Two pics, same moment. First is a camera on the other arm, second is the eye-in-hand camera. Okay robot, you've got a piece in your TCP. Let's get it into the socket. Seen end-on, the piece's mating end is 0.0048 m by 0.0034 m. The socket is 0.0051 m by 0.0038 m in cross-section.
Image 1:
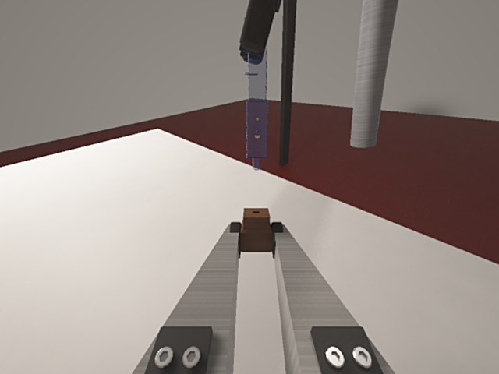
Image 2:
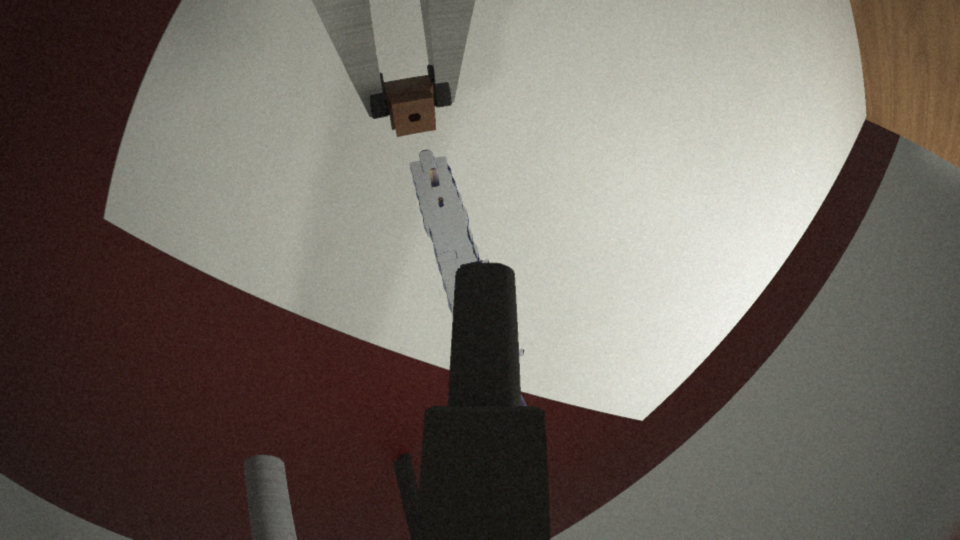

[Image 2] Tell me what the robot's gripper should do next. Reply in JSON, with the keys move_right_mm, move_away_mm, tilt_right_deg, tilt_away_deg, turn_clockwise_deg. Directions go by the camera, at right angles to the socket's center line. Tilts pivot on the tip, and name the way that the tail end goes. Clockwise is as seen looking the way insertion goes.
{"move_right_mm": 0.0, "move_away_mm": 0.0, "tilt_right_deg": 0, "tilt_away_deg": 0, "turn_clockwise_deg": 0}
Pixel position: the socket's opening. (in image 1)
(256,212)
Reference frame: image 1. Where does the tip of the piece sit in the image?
(256,169)
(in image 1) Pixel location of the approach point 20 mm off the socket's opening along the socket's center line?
(256,181)
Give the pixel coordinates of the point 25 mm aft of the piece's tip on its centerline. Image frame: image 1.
(257,126)
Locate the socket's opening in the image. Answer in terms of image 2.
(414,117)
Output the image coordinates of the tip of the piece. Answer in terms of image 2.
(425,152)
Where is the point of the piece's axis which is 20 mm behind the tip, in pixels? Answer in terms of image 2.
(435,187)
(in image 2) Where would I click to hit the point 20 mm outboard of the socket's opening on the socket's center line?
(421,141)
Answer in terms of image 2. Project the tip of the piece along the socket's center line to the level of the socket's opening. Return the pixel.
(414,117)
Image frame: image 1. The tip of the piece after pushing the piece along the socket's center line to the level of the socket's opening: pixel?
(256,212)
